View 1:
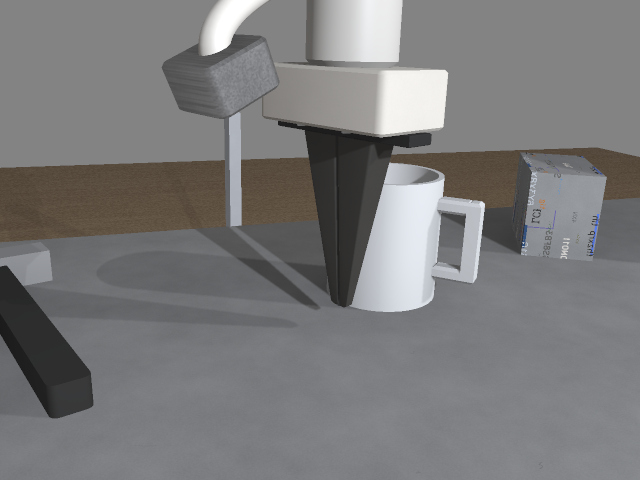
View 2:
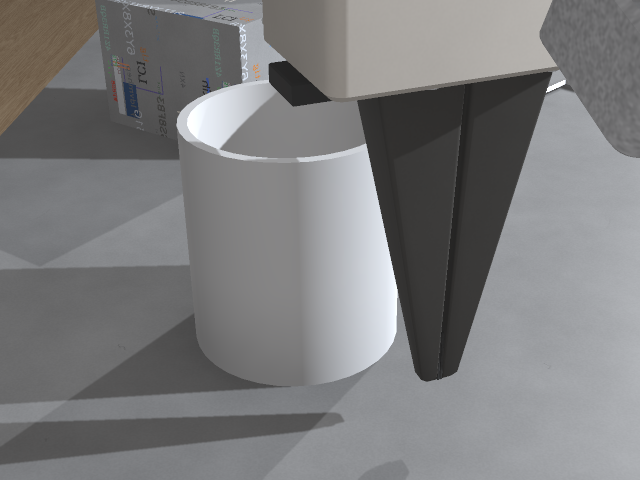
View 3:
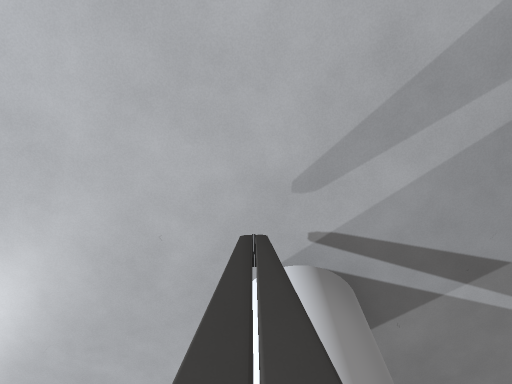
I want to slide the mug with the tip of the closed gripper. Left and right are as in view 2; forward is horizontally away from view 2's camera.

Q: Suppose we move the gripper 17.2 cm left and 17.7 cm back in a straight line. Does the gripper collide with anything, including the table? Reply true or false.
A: true
